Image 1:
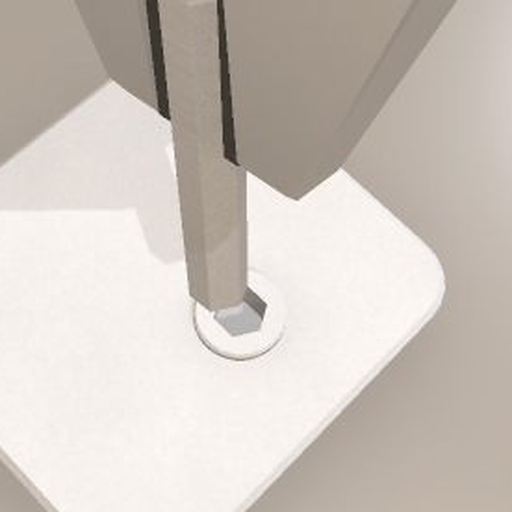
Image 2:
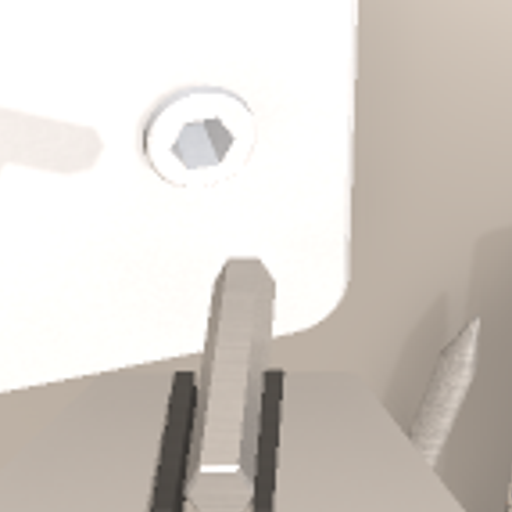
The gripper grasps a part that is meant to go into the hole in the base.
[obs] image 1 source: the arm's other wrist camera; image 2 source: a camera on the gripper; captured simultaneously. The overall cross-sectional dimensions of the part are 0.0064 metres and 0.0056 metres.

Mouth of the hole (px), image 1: (240, 311)
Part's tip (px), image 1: (219, 291)
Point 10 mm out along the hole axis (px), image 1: (243, 288)
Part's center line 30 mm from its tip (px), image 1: (204, 50)
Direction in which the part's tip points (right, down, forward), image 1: [0.00, 0.64, 0.76]
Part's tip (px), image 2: (245, 280)
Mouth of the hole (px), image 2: (202, 144)
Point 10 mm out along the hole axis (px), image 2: (226, 201)
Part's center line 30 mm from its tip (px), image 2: (225, 452)
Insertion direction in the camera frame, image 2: [-0.31, -0.71, 0.63]
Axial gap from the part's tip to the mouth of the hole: 18 mm
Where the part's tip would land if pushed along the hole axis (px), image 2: (203, 174)
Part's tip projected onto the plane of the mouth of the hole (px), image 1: (216, 331)
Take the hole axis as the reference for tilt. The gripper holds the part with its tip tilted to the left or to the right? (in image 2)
The tip is tilted to the right.
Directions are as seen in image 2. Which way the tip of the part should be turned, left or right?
It should be turned to the left.
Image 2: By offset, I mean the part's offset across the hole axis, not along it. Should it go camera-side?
Yes.
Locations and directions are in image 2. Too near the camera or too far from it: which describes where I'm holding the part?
Too far from it.
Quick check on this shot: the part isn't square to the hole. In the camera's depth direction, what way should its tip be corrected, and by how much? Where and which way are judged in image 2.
Toward the camera, 17°
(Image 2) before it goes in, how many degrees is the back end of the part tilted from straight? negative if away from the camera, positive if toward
+17°
